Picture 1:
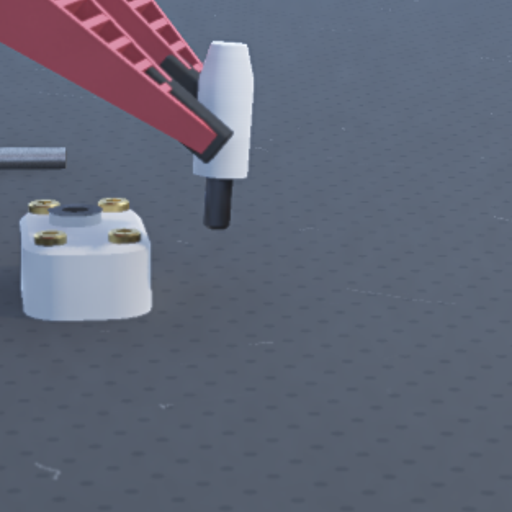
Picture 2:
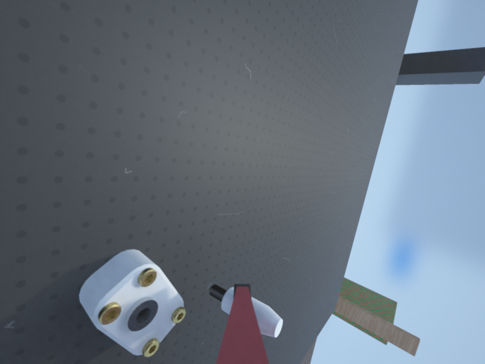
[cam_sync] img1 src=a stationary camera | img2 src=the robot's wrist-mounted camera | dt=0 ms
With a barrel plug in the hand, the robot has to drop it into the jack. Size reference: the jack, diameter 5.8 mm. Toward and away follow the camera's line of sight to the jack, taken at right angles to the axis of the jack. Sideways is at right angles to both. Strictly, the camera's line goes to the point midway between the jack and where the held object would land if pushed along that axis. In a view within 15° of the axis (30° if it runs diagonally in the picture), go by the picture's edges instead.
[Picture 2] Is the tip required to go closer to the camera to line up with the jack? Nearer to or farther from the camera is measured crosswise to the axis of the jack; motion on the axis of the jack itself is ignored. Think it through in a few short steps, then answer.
Picture 2: tip at (211, 289), jack at (143, 315)
Picture 1: tip at (215, 228), jack at (75, 209)
Let g be the gap along the axis, d the offset away from picture 2's camera, and s the offset downward in picture 2
s ≈ -24.4 mm
In picture 2 it looks 14.9 mm out along the axis: 0.77 g + 0.63 d + 0.1 s = 14.9
In picture 1 it looks -4.3 mm out along the axis: 0.98 g - 0.2 d - 0.03 s = -4.3
Solving: g = 0.4 mm, d = 27.1 mm
Answer: Yes
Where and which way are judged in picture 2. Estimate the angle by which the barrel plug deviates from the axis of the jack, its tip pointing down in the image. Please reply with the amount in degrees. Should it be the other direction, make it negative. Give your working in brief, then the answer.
Tip at (211, 289)
30 mm back along its center line: (263, 319)
If it were straight, that would be at (260, 325)
The difference has a component of 6.6 px up in the image
At about 2.58 px/mm, that's 6.6 / 2.58 = 2.6 mm
Its rear end leans asin(2.6 / 30) = 5° that way, so its tip points down in the image
Answer: 5
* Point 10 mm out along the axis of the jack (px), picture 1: (74, 163)
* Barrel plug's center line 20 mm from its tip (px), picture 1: (222, 129)
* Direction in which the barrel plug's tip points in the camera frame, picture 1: [-0.07, 0.99, 0.08]
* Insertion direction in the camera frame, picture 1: [0.01, 0.99, 0.13]
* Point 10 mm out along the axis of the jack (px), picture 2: (158, 332)
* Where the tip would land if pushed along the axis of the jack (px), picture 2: (211, 288)
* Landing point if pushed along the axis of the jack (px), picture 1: (216, 229)
